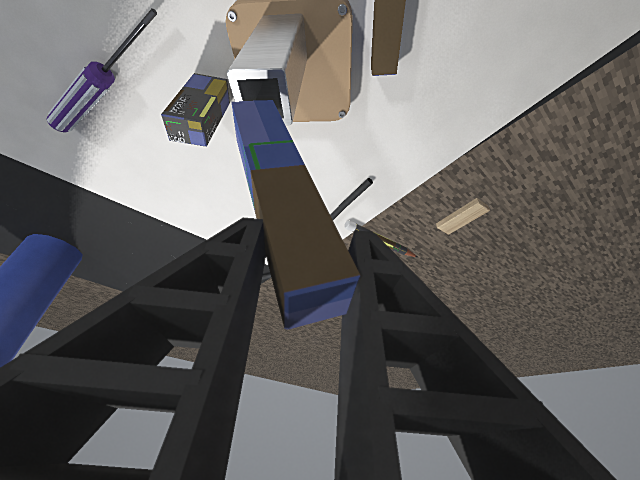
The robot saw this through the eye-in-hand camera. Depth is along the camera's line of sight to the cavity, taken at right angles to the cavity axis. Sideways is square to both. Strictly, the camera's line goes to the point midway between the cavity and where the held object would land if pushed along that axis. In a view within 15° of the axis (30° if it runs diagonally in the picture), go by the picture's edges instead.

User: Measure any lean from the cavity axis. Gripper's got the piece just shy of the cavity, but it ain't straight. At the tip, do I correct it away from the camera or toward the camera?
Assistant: Toward
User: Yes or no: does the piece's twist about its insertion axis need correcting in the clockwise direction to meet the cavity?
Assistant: No
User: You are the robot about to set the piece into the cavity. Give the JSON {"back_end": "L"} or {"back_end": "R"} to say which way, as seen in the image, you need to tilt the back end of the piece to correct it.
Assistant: {"back_end": "L"}
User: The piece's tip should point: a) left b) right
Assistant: b
